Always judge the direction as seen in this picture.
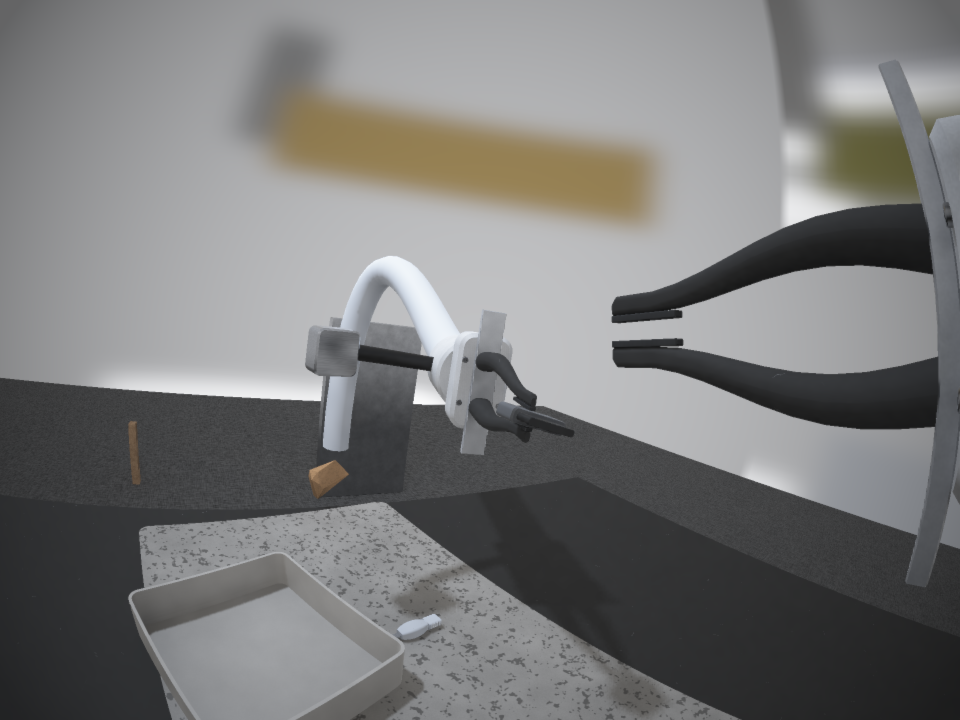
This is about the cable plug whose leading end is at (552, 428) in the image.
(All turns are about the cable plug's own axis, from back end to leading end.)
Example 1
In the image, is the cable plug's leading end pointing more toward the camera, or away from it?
toward
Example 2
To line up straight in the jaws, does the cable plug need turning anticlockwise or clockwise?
anticlockwise
